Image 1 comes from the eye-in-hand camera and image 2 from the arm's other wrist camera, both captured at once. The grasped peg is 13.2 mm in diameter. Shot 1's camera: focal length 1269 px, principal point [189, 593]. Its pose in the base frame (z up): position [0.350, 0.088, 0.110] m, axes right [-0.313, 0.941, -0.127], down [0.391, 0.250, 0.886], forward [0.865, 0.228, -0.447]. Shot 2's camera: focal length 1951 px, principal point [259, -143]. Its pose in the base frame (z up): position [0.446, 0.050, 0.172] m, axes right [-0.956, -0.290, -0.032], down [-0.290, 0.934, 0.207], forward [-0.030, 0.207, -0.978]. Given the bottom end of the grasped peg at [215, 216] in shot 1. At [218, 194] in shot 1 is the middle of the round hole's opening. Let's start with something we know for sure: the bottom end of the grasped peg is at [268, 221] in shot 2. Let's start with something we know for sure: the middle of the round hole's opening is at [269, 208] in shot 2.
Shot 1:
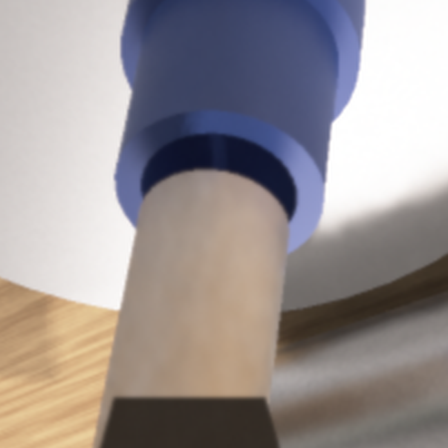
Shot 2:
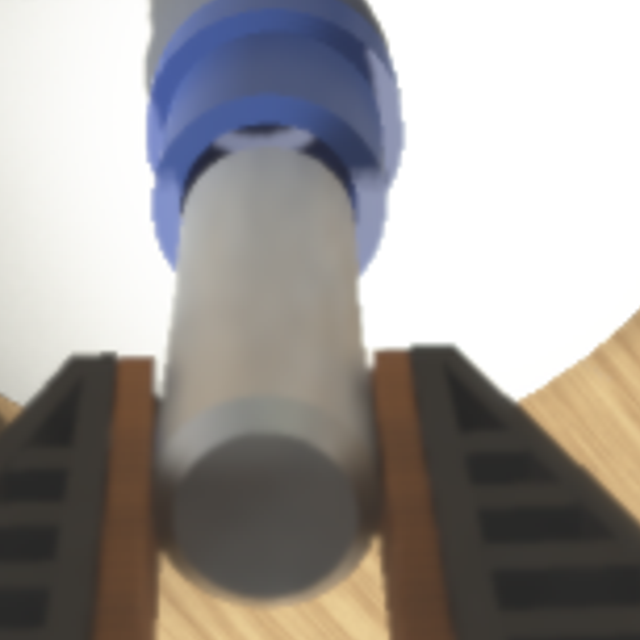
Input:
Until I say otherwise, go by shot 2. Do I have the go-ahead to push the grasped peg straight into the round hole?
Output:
Yes. It's lined up and straight, so push it straight in.
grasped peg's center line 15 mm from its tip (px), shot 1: [193, 352]
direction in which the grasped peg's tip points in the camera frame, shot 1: [0.13, -0.87, 0.47]
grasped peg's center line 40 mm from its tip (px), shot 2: [265, 495]
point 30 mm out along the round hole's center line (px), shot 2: [256, 390]
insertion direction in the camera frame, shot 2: [0.03, -0.21, 0.98]
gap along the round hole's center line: 3 mm
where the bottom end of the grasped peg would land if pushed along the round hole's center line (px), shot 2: [269, 208]
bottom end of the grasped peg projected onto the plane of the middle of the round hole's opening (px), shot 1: [218, 194]
